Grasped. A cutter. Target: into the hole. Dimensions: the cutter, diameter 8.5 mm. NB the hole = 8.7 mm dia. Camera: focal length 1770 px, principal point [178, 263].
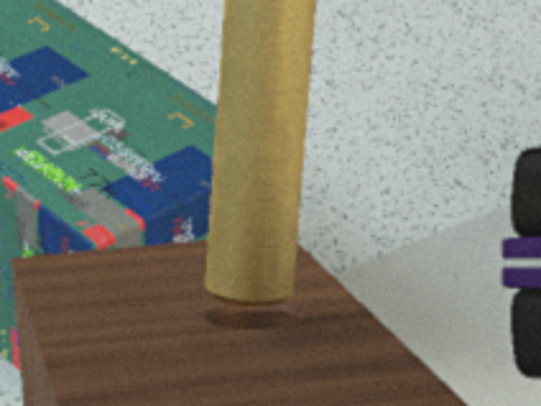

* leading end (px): [248, 296]
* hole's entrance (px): [255, 315]
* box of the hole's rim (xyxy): [211, 303, 299, 327]
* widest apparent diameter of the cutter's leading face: 70 px
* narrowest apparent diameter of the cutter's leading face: 20 px
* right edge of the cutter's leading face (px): [283, 298]
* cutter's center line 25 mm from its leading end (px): [267, 37]
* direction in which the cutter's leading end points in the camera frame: [-0.06, 0.96, 0.27]
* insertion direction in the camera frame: [0.06, 0.97, 0.24]
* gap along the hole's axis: 3 mm
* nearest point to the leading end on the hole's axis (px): [254, 285]
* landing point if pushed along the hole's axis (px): [250, 327]
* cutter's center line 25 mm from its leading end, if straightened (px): [236, 36]
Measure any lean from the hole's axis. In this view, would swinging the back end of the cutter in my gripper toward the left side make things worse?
No
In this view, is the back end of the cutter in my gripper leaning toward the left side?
No
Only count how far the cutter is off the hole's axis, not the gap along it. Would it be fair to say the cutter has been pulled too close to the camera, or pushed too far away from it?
pulled
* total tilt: 7°
